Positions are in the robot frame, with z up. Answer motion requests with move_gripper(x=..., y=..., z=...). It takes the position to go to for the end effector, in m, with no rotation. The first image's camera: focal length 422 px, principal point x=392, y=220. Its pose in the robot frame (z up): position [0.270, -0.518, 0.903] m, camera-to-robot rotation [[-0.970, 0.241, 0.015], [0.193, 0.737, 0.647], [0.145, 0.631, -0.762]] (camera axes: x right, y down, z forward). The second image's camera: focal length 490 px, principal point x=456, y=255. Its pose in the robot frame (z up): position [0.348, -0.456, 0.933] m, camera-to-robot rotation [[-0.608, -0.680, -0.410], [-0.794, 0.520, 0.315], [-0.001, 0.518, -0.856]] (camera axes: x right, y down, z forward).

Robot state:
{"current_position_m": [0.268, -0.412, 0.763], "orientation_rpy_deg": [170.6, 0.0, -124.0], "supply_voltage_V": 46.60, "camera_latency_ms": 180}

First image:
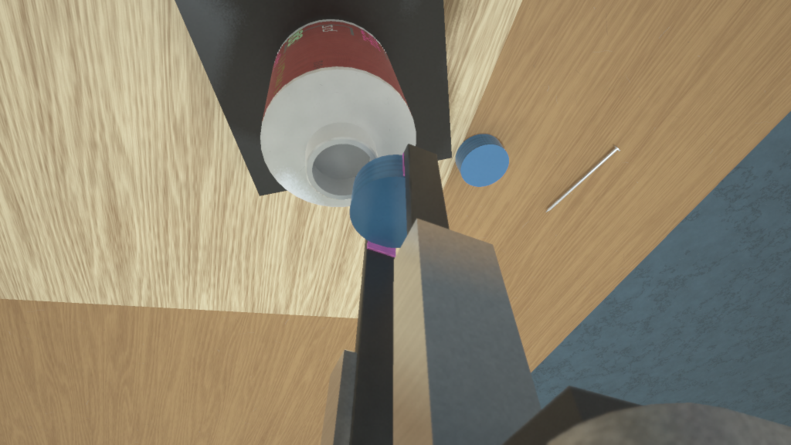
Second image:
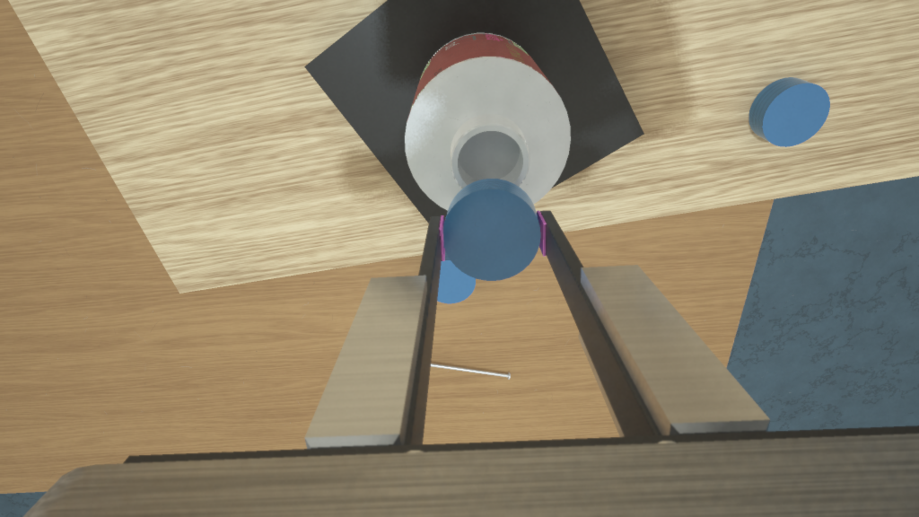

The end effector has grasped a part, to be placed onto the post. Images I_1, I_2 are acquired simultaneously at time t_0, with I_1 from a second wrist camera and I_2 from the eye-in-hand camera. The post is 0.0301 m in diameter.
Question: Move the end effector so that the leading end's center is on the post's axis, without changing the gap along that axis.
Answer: move_gripper(x=0.287, y=-0.425, z=0.763)
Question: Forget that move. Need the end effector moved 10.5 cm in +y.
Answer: move_gripper(x=0.268, y=-0.307, z=0.763)
